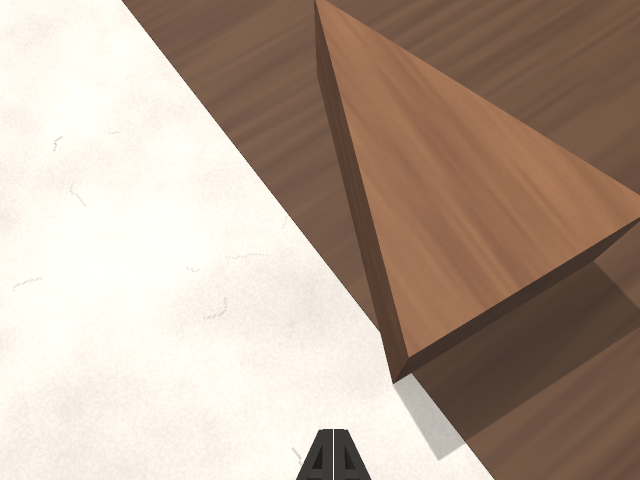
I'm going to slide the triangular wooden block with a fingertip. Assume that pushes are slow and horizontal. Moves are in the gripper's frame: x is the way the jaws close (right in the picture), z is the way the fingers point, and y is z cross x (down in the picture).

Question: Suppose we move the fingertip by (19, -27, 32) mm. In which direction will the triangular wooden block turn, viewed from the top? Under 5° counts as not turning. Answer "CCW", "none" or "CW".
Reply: CCW
